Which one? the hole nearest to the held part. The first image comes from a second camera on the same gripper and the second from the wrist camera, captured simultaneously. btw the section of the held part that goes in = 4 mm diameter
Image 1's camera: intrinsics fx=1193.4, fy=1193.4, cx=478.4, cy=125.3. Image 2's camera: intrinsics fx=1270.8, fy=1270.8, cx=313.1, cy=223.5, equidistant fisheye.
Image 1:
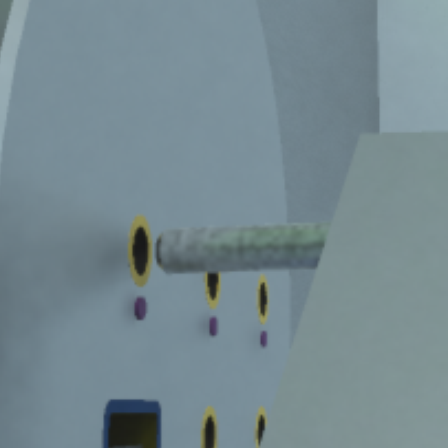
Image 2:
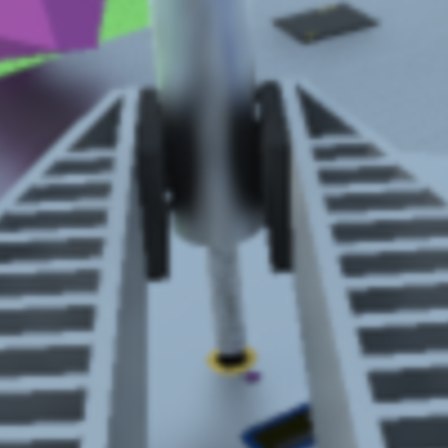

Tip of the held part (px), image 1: [160, 251]
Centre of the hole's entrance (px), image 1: [140, 250]
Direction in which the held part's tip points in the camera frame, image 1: [-1.00, 0.04, 0.04]
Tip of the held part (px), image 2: [231, 347]
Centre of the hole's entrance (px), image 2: [232, 358]
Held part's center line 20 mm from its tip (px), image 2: [217, 207]
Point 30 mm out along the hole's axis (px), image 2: [212, 144]
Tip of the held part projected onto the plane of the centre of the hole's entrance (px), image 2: [232, 359]
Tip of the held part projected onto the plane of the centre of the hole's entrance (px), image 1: [140, 252]

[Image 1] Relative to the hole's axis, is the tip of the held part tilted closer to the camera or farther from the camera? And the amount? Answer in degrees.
0.2° farther

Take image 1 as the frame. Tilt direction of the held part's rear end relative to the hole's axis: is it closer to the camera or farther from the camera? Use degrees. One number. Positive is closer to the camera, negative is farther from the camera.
0.2

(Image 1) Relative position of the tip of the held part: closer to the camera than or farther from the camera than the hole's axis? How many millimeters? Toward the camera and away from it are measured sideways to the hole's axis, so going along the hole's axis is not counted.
0.1 mm closer

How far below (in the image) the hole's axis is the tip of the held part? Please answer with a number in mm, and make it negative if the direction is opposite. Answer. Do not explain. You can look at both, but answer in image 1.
0.1

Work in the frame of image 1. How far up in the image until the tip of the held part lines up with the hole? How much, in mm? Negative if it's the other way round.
0.1

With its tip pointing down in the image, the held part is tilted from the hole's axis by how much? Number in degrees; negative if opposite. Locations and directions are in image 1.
0.1

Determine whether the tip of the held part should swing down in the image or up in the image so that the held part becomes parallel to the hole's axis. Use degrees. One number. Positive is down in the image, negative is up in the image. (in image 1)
-0.1
